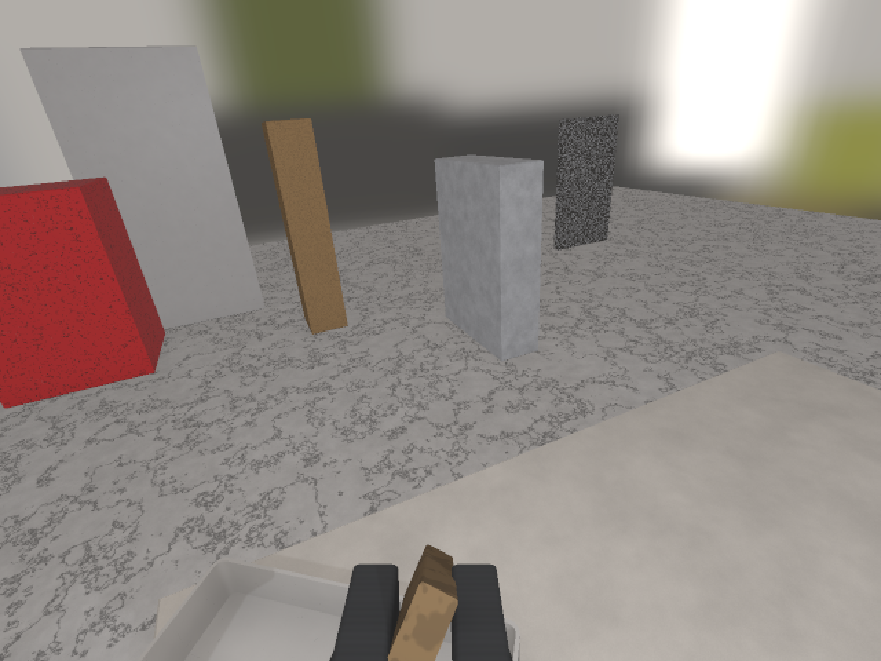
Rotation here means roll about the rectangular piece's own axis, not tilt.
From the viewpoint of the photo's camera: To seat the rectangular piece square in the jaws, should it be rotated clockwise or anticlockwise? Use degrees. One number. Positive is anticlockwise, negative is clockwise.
+25.1

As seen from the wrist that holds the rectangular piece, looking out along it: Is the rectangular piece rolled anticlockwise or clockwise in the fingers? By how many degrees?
clockwise, 25.1°

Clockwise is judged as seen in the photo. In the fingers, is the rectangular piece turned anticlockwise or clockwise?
clockwise

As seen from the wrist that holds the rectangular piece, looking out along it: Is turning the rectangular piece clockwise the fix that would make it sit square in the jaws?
no
